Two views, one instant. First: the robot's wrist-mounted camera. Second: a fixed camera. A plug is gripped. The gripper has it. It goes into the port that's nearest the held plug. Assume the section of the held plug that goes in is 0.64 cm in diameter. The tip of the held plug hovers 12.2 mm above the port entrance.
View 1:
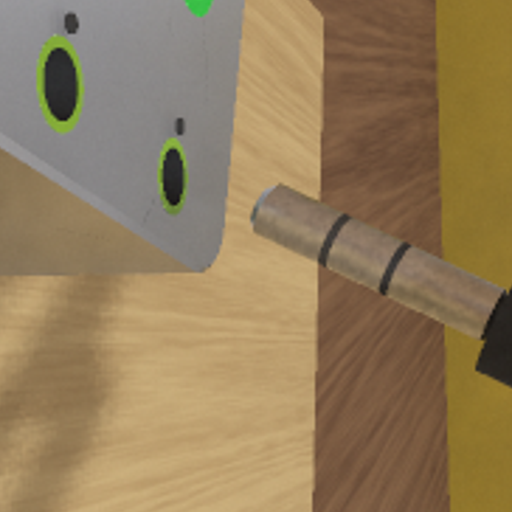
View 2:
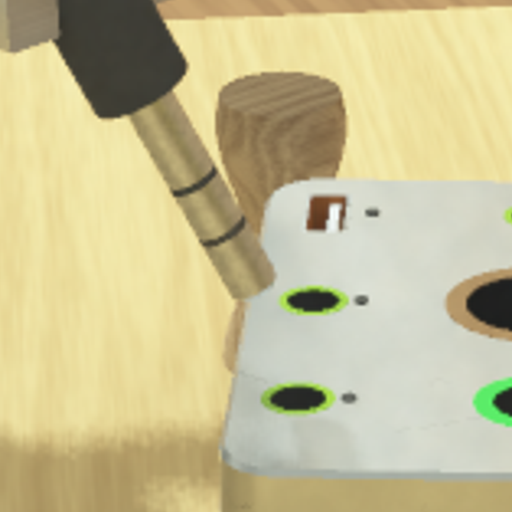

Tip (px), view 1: (261,205)
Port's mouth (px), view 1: (173,176)
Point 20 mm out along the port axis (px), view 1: (343,174)
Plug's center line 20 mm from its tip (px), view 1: (420,280)
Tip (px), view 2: (257,290)
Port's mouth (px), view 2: (298,398)
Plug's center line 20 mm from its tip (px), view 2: (180,157)
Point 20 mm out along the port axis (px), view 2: (295,248)
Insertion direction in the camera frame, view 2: [0.00, 0.88, 0.47]
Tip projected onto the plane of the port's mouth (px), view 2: (259,380)
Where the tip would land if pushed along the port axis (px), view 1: (152,207)

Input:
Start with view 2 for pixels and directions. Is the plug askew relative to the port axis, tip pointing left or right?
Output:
Right

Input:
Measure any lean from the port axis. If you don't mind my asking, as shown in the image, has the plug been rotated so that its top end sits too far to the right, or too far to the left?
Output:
Its top end sits 26° too far to the left.

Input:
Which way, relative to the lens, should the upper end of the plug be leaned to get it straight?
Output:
Away from the lens

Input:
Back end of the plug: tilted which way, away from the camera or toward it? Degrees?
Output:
Toward the camera, 2°

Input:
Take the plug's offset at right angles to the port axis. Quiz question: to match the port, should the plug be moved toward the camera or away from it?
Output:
Toward it
